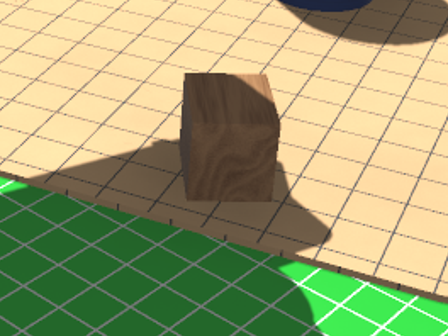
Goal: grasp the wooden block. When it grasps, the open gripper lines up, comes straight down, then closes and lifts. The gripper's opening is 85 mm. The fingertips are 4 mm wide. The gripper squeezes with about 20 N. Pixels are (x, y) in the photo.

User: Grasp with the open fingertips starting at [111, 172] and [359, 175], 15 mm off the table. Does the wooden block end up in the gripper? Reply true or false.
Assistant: false
